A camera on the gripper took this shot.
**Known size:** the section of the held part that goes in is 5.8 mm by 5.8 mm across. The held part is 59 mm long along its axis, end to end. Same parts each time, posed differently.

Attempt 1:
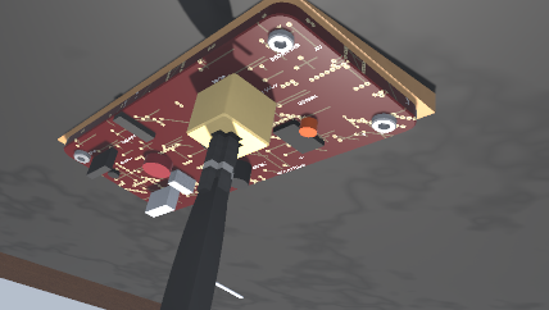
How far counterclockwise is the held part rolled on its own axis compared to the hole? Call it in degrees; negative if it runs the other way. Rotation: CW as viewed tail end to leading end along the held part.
0.0
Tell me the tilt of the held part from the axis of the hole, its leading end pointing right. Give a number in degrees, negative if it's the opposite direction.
0.2
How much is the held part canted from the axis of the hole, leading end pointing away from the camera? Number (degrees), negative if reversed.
0.1
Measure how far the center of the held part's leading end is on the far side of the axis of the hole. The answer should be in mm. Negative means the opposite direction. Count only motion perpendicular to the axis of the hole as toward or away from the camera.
0.0
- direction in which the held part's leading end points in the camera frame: [0.26, -0.77, 0.58]
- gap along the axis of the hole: 0.6 mm

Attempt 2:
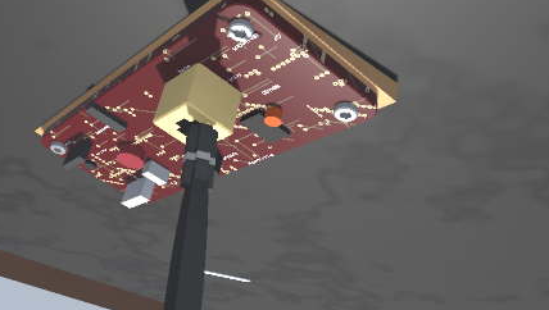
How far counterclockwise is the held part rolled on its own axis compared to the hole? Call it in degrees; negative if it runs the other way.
21.6
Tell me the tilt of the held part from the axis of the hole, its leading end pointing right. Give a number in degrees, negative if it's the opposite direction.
-7.5
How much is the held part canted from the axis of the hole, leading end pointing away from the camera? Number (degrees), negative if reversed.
-4.3
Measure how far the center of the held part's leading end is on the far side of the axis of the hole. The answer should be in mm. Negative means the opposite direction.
-3.9
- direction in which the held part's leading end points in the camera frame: [0.14, -0.84, 0.52]
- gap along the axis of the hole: 2.0 mm
